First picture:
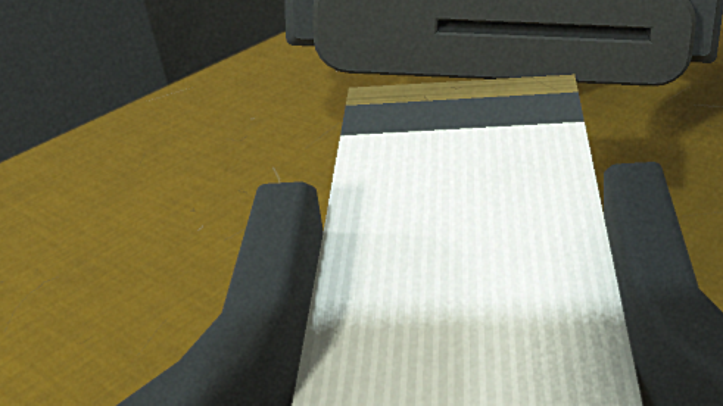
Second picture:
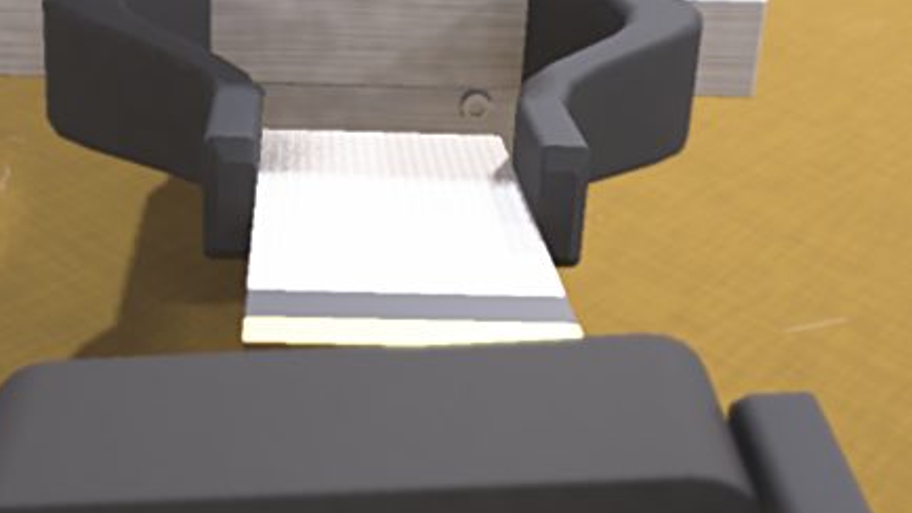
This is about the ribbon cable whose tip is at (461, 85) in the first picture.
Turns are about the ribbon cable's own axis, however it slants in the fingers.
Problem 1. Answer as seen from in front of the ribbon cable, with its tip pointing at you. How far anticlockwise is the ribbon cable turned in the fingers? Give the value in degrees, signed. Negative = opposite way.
0
